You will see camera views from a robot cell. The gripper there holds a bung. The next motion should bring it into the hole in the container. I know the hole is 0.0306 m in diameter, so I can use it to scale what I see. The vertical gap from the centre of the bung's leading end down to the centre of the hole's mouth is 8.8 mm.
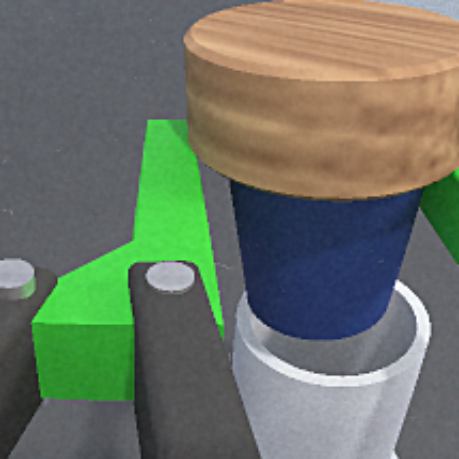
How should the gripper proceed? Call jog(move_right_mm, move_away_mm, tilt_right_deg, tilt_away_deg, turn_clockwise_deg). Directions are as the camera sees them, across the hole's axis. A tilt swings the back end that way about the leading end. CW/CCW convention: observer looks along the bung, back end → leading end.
jog(3.4, 5.4, 3, -1, 0)
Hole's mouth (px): [334, 316]
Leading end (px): [318, 294]
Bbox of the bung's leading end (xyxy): [247, 256, 388, 340]
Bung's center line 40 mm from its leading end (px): [331, 63]
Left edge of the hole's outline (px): [251, 305]
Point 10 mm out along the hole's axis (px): [341, 272]
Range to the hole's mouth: 12.3 cm
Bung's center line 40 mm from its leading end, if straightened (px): [344, 66]
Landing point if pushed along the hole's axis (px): [312, 333]
